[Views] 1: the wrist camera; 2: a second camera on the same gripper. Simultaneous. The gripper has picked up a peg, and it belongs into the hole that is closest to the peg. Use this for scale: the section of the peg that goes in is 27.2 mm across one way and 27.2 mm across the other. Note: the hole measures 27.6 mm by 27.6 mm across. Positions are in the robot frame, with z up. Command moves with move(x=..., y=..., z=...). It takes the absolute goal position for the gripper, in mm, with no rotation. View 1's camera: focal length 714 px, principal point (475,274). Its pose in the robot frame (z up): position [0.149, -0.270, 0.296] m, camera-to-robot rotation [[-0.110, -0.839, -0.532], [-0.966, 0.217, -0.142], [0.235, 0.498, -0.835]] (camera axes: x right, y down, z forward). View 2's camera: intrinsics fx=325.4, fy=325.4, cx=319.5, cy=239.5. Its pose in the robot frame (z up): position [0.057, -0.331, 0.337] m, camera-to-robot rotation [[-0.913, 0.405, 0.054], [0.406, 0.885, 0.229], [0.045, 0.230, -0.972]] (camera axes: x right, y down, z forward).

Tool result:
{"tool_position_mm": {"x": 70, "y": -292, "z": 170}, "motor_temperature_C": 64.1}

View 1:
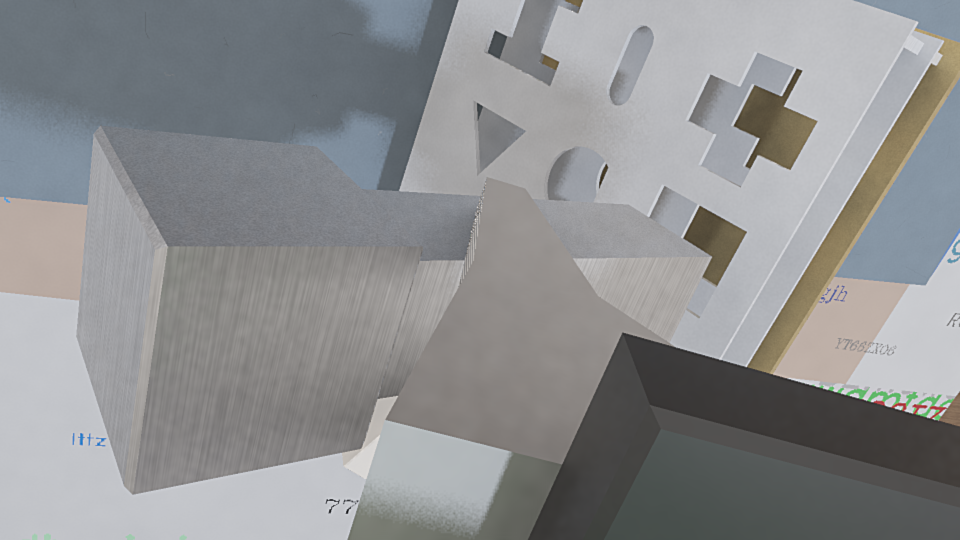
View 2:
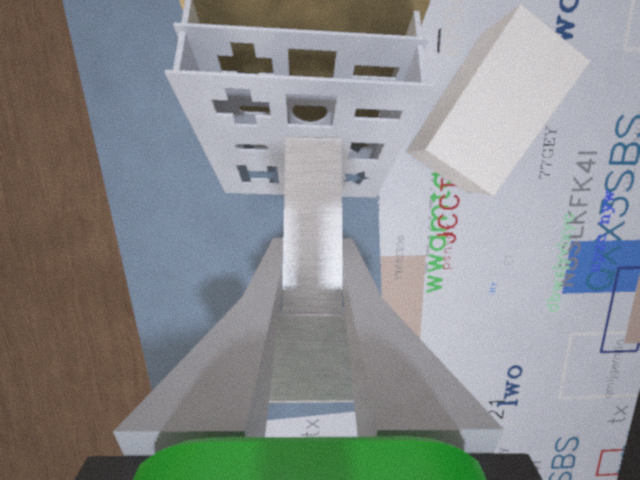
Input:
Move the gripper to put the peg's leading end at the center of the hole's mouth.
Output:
move(x=63, y=-311, z=151)

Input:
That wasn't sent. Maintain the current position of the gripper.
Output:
move(x=70, y=-292, z=170)

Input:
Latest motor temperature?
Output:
64.1 C
